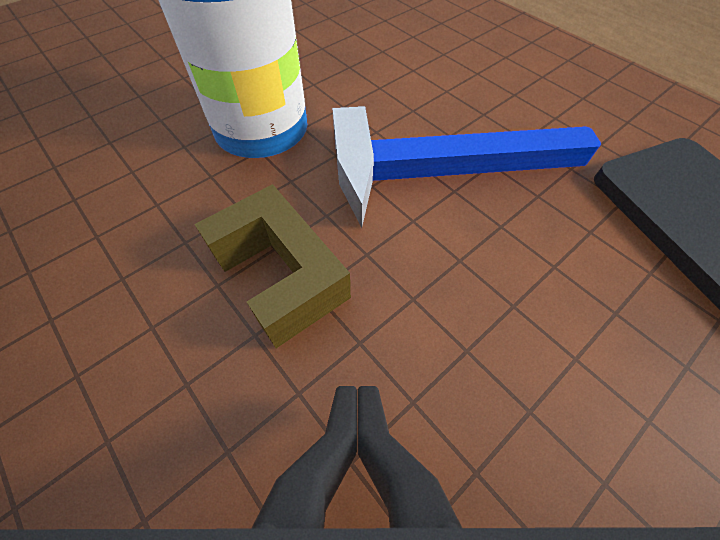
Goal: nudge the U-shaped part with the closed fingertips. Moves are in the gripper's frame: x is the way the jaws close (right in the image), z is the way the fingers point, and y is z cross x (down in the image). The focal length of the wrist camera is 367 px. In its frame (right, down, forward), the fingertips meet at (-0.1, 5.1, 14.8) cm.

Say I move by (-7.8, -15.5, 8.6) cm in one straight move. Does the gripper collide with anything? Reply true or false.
true

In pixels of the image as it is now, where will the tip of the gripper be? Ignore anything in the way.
(219, 61)

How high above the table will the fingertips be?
5.9 cm

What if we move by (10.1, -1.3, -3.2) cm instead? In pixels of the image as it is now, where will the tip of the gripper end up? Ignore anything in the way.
(681, 411)
